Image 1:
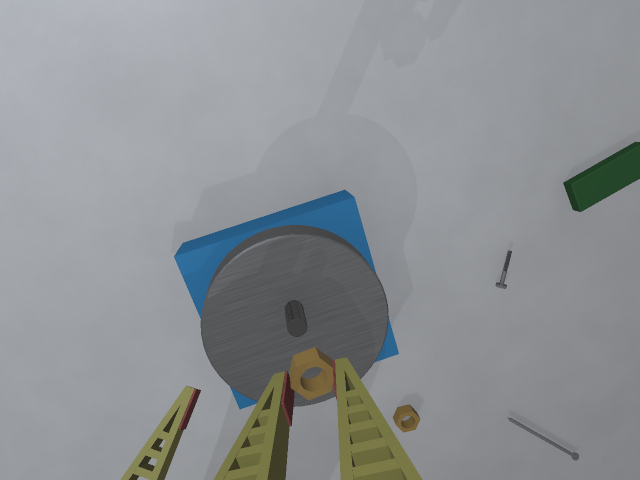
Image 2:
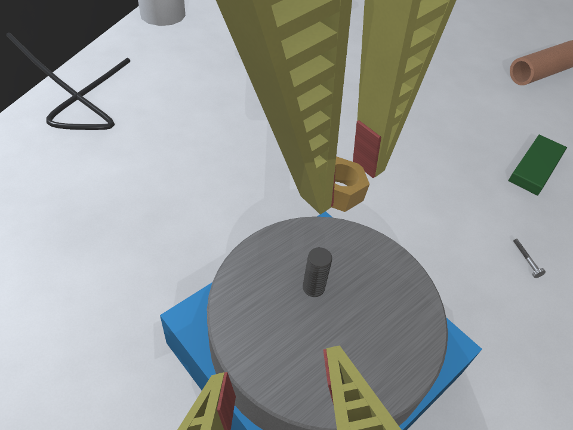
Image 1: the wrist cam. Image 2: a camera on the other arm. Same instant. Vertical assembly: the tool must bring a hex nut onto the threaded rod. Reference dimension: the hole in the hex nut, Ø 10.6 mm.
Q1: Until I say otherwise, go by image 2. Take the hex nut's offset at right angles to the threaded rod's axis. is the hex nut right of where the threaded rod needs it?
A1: yes
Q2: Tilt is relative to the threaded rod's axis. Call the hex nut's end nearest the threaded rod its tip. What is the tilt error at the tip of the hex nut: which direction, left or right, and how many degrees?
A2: Left, 3°
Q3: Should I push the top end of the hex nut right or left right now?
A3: Left
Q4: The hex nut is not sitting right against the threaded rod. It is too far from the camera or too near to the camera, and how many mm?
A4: Too far from the camera, by 1.7 mm.
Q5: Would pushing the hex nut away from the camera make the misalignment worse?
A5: Yes
